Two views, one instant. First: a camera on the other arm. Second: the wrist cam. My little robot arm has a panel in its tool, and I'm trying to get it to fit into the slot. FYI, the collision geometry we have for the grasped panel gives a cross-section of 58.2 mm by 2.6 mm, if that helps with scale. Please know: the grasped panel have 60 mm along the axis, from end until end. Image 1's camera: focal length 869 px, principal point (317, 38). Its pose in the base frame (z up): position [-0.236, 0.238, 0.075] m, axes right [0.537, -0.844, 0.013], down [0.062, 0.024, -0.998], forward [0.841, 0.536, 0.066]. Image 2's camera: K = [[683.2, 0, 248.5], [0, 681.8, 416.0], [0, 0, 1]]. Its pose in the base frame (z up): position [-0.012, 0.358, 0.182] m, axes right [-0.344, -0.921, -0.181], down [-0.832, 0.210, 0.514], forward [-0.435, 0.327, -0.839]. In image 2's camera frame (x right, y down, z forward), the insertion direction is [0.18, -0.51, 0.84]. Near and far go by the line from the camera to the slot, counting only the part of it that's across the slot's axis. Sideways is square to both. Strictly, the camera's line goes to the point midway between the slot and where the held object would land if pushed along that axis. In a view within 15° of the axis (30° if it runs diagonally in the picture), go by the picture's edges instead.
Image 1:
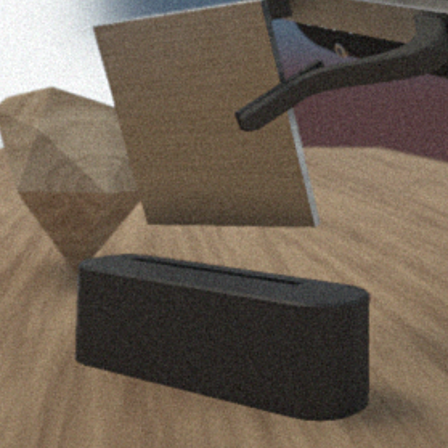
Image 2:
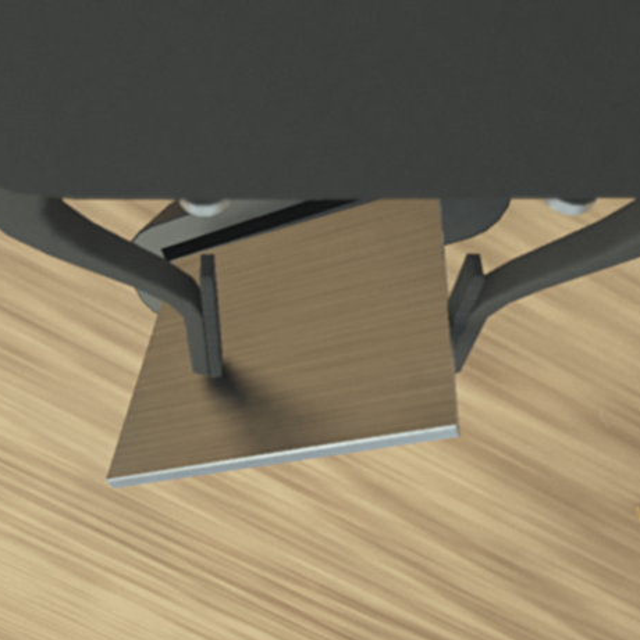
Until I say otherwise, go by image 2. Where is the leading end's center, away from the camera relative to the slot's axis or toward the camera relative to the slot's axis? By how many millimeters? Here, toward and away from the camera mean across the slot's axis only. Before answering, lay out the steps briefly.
Image 2: leading end at (297, 229), slot at (277, 218)
Image 1: leading end at (228, 224), slot at (210, 270)
Let g be the gap along the axis, d the offset away from image 2's camera, and s the offset to the right in image 2
s ≈ 5.0 mm
In image 2 it looks -0.2 mm out along the axis: 0.3 g + 0.95 d - 0.05 s = -0.2
In image 1 it looks 12.2 mm out along the axis: 0.98 g - 0.02 d - 0.19 s = 12.2
Solving: g = 13.3 mm, d = -4.2 mm
=> toward, 4.2 mm
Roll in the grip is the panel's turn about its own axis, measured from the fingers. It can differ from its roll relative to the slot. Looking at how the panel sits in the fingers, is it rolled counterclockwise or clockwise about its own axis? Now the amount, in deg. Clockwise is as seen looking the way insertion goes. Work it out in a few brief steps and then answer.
Across its leading end, its midline runs from (177, 264) to (438, 188)
Square in the fingers, that would run from (161, 219) to (439, 239)
So it's rolled about 24° counterclockwise
=> counterclockwise, 24°
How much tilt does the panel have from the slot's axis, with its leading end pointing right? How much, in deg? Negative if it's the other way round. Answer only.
-10
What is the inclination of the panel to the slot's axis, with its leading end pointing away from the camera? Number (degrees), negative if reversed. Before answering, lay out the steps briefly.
Leading end at (297, 229)
50 mm back along its center line: (272, 411)
If it were straight, that would be at (256, 324)
The difference has a component of 79.9 px away from the camera
At about 5.64 px/mm, that's 79.9 / 5.64 = 14.2 mm
Its rear end leans asin(14.2 / 50) = 16° that way, so its leading end points toward the camera
=> -16
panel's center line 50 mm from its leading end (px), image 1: (182, 49)
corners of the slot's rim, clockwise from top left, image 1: (128, 259), (137, 257), (303, 282), (295, 285)
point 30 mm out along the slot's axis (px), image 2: (254, 260)
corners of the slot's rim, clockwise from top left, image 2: (160, 248), (404, 168), (408, 184), (166, 262)
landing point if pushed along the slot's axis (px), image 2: (304, 212)
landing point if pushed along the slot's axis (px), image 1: (227, 273)
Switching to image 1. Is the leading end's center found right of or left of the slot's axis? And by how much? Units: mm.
right, 4.6 mm
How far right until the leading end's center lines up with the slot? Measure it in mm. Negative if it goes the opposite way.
-4.6
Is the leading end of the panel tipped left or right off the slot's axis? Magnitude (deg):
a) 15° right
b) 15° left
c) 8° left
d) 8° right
a
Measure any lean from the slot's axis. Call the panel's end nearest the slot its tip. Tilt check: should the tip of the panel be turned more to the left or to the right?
left
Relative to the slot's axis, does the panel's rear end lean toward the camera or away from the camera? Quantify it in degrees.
toward, 12°
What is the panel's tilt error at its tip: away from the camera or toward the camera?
The tip is off by 12° away from the camera.
